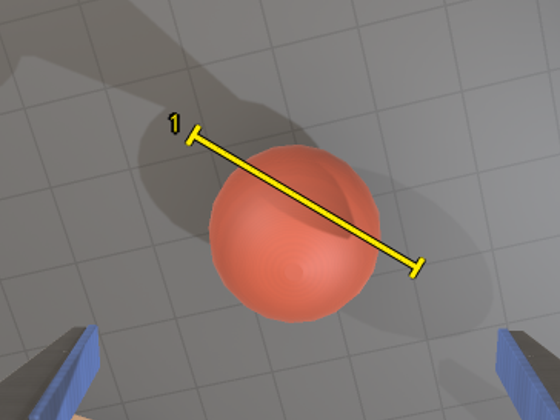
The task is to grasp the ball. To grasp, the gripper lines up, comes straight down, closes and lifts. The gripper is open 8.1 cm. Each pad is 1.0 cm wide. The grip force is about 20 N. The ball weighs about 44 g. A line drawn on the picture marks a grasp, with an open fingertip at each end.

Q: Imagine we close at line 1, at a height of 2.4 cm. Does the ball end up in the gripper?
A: Yes
